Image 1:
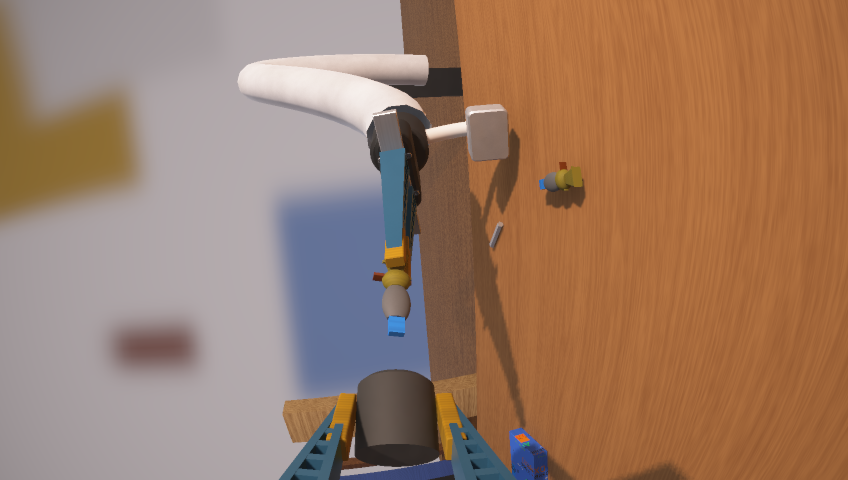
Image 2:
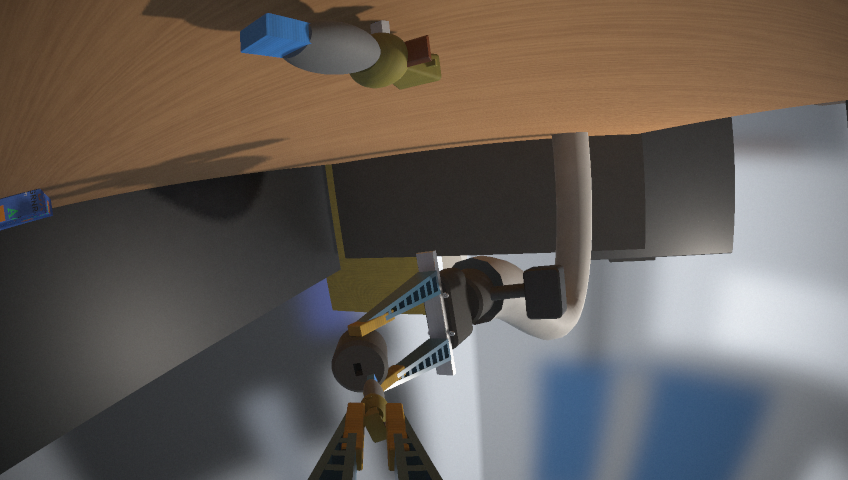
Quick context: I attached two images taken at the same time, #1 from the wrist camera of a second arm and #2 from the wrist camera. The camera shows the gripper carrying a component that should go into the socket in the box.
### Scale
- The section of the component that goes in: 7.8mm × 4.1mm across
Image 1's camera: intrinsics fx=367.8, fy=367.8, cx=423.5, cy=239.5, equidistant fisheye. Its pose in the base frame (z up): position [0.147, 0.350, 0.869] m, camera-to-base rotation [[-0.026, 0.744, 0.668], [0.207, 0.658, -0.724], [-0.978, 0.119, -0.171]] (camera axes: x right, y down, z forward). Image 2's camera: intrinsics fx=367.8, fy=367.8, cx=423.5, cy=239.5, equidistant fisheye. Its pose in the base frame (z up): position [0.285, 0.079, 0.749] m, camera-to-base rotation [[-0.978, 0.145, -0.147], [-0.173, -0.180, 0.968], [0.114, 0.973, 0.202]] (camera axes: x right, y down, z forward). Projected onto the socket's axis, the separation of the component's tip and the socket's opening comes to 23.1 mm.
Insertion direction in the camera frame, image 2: [-0.12, -0.03, 0.99]
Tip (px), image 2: [373, 380]
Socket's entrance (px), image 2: [358, 369]
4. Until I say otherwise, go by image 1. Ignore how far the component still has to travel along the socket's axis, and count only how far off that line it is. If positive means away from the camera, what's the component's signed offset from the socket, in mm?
-10.0 mm
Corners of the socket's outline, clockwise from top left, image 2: [352, 363], [360, 362], [363, 375], [355, 376]
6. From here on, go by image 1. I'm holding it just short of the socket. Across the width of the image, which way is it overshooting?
To the right.
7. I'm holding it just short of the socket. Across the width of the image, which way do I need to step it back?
To the left.
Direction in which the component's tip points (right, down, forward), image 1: [0.05, 0.67, -0.74]
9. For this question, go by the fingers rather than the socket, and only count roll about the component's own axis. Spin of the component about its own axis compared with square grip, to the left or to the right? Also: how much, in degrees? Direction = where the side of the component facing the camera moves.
22° right
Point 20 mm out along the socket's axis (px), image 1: [394, 350]
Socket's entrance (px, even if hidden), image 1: [394, 386]
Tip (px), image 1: [396, 334]
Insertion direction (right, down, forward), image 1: [0.05, 0.64, -0.77]
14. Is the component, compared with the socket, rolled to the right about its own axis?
Yes
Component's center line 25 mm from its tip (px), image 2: [374, 400]
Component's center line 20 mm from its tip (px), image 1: [396, 301]
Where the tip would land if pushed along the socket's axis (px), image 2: [373, 365]
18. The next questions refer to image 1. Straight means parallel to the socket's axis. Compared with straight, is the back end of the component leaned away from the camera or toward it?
Toward the camera
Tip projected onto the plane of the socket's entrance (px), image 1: [396, 376]
